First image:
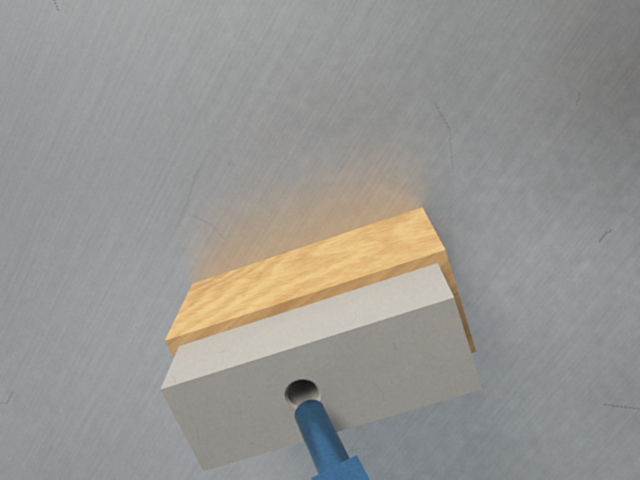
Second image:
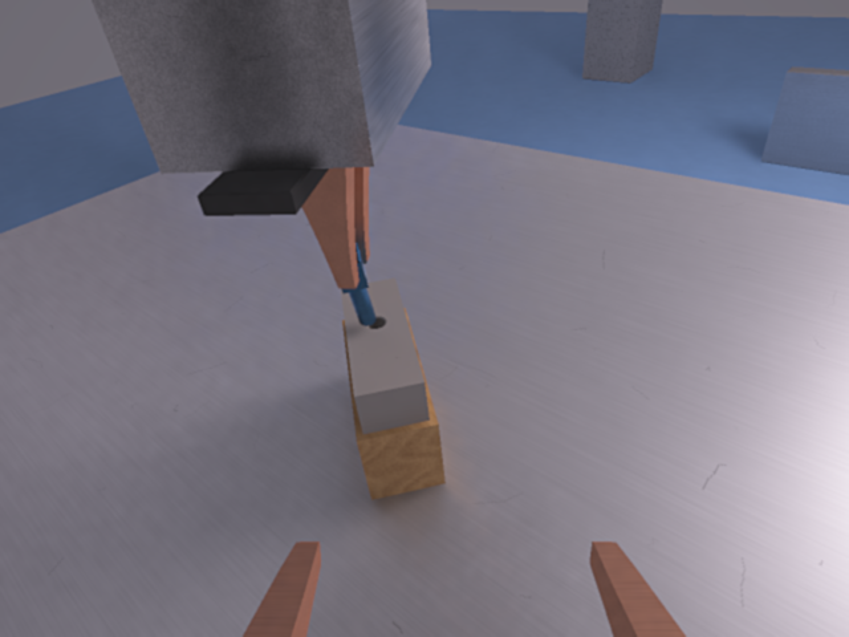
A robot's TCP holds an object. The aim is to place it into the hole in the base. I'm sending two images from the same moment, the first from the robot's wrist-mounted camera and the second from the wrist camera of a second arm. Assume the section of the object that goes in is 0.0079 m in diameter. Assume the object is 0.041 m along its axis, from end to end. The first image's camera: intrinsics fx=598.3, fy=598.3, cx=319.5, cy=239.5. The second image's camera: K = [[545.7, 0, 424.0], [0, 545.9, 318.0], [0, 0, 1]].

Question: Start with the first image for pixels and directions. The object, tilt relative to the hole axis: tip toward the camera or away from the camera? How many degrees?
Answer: 1 deg away

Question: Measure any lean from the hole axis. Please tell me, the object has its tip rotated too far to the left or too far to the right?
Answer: Too far to the left.

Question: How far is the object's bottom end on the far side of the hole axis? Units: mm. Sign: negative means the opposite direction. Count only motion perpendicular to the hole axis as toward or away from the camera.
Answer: +3.0
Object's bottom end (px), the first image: (309, 413)
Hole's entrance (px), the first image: (302, 394)
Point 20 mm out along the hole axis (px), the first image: (300, 447)
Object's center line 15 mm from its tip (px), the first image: (327, 451)
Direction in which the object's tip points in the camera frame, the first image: [-0.28, -0.32, 0.90]
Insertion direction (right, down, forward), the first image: [0.00, -0.35, 0.94]
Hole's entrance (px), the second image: (376, 322)
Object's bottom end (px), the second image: (367, 318)
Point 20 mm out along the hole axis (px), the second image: (369, 285)
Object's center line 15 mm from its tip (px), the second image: (360, 297)
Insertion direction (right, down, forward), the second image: [0.09, 0.79, 0.60]
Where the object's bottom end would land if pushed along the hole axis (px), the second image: (368, 324)
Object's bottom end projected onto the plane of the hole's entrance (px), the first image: (309, 404)
